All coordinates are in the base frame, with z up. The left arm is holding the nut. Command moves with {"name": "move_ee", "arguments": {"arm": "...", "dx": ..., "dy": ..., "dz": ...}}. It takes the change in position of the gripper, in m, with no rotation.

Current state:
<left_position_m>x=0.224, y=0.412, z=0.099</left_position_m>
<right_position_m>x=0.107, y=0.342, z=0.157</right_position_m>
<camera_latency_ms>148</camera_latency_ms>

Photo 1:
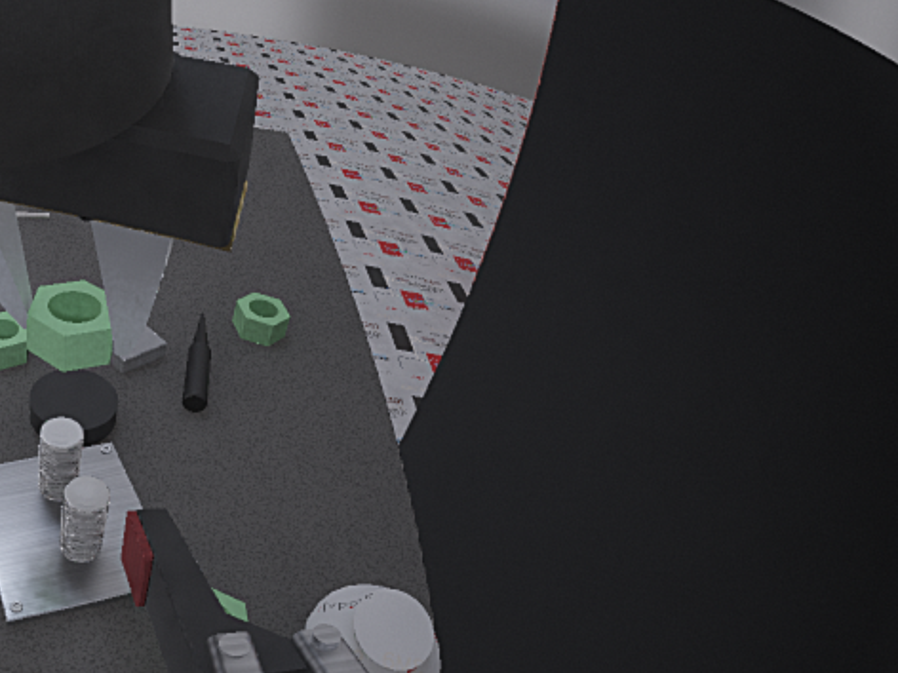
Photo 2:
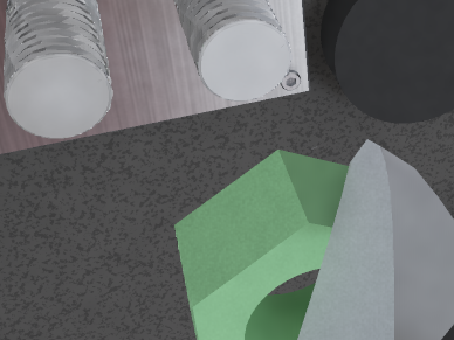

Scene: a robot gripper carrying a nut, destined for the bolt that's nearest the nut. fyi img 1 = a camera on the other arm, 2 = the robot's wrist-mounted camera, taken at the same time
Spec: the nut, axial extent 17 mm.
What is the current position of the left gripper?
x=0.224, y=0.412, z=0.099
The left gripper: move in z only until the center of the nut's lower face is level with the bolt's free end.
{"name": "move_ee", "arguments": {"arm": "left", "dx": 0.000, "dy": 0.000, "dz": -0.055}}
